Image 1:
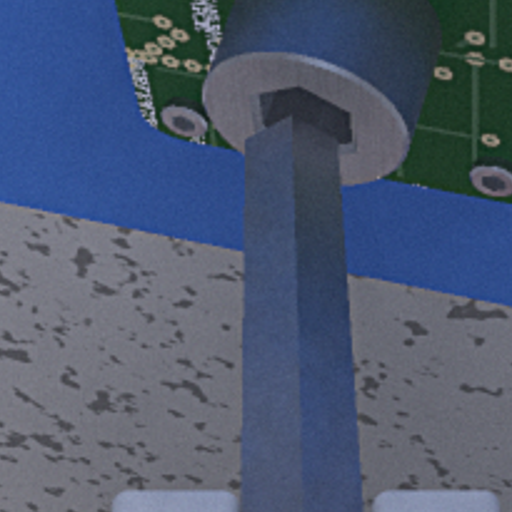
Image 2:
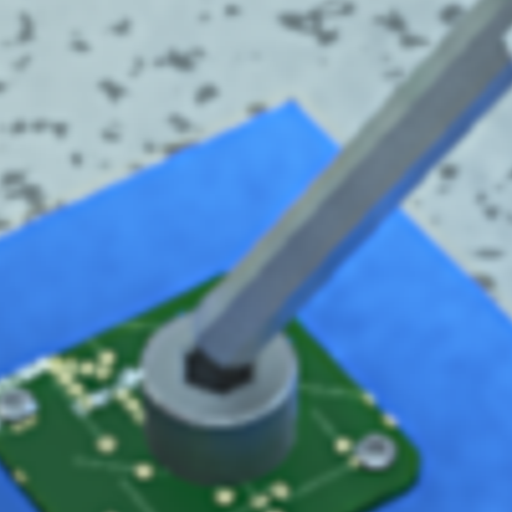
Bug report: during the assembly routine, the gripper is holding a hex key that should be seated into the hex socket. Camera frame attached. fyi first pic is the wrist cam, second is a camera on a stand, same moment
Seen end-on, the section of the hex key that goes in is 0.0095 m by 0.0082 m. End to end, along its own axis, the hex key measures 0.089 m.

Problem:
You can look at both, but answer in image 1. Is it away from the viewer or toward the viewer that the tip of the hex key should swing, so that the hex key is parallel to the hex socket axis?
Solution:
toward

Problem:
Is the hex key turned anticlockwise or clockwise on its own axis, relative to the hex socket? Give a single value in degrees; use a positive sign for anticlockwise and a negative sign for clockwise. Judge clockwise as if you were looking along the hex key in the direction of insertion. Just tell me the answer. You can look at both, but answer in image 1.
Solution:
-1

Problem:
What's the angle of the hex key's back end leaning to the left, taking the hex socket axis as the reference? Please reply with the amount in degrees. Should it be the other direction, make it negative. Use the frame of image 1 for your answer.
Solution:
-9

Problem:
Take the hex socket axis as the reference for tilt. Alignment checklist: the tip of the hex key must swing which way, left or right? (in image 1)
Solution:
right

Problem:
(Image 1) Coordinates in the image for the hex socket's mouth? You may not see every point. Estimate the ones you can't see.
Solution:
(303, 124)

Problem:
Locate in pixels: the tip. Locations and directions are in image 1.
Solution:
(291, 160)

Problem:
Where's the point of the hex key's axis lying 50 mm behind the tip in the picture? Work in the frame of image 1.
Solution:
(300, 488)

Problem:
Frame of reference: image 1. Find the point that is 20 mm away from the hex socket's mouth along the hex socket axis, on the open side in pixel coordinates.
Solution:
(240, 308)

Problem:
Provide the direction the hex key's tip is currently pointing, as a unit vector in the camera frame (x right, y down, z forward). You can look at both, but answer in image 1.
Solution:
[0.00, -0.57, 0.82]

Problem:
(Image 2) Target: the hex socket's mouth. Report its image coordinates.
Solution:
(218, 363)

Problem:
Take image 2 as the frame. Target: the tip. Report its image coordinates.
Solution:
(218, 341)

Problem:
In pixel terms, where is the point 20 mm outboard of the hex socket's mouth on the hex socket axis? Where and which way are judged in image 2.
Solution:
(216, 252)

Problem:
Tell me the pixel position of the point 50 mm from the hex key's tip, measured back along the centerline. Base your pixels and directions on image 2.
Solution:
(456, 85)

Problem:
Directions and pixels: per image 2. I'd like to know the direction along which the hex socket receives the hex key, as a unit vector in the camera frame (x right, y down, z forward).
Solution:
[-0.01, 0.66, 0.75]

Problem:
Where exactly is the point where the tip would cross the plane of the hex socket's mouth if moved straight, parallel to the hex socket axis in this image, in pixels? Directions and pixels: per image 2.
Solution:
(219, 363)

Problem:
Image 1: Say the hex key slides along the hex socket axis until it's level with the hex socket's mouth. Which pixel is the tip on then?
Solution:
(303, 123)
